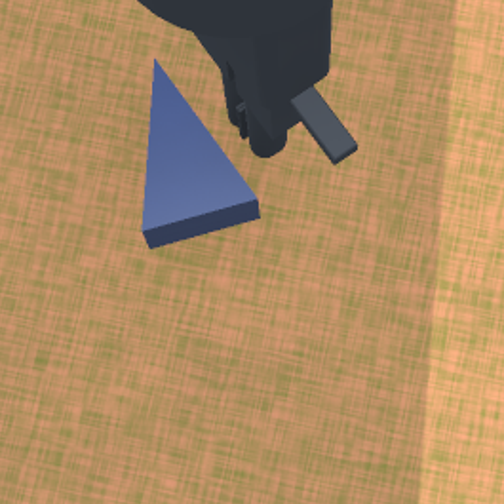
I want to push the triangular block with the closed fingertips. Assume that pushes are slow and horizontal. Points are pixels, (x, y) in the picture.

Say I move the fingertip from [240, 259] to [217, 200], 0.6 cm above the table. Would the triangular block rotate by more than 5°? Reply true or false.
true
